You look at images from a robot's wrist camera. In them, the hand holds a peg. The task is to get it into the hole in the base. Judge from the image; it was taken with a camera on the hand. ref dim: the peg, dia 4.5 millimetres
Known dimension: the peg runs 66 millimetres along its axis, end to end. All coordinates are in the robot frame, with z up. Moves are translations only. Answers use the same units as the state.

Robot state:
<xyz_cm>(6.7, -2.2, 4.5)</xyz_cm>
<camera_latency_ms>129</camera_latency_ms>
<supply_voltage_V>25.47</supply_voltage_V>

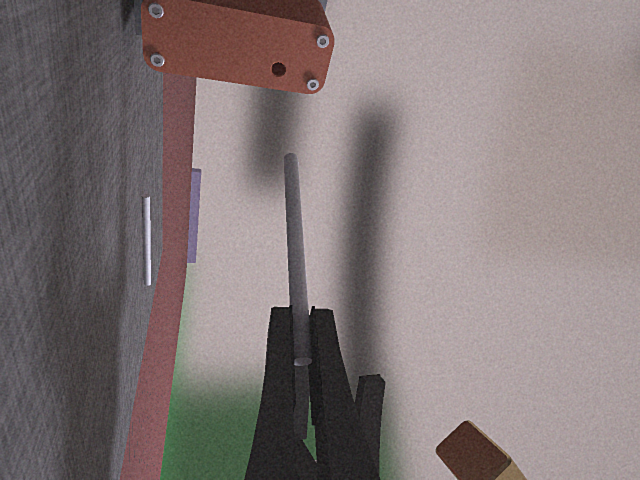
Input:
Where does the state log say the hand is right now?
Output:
(6.7, -2.2, 4.5)
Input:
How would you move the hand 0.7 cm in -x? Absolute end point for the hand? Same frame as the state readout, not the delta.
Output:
(6.0, -2.2, 4.5)
